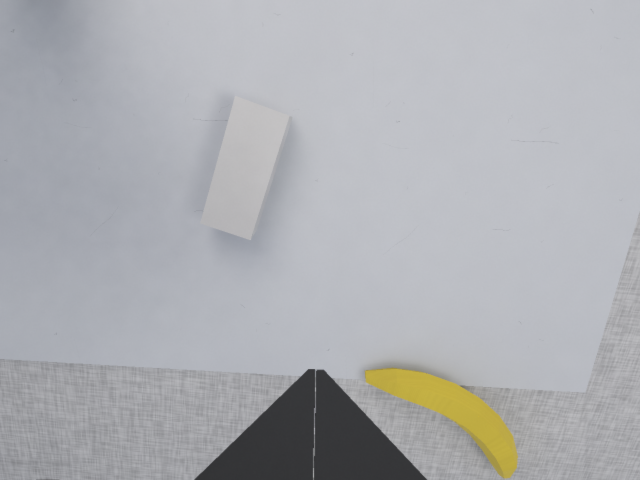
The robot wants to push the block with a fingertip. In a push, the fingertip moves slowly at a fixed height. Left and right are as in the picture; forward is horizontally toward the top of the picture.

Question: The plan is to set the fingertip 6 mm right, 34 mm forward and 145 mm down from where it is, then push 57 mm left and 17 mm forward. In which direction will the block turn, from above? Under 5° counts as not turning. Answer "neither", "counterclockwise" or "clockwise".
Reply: clockwise
